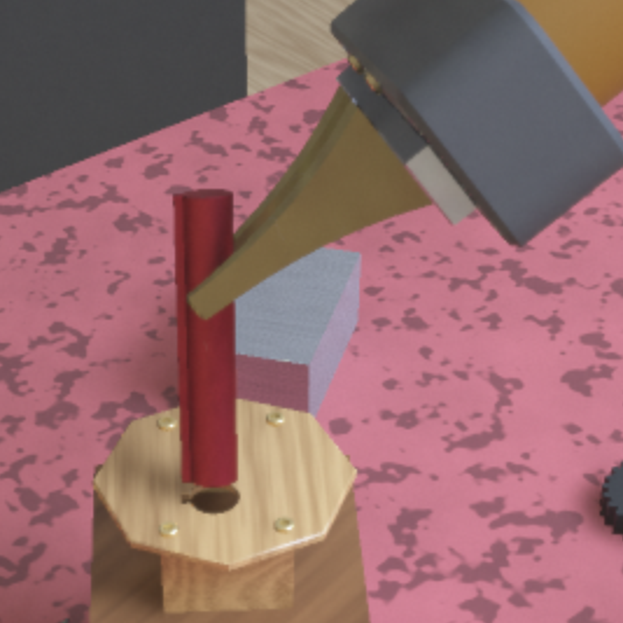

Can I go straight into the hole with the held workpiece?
Not yet. Swing the held workpiece's back end 21.5° nearer to the camera, pivoting on its tip. Then push it straight in.
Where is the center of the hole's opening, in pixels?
(214, 497)
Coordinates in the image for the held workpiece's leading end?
(213, 480)
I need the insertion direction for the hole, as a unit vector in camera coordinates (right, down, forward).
[0.07, 0.72, 0.69]
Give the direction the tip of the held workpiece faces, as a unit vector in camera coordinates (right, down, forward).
[0.05, 0.92, 0.38]
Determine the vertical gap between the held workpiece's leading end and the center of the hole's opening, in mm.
5.2 mm
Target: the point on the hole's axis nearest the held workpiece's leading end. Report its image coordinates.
(213, 480)
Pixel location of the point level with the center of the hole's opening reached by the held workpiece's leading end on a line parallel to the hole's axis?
(214, 497)
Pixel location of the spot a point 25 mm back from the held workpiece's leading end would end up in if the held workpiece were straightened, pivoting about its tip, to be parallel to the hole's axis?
(211, 394)
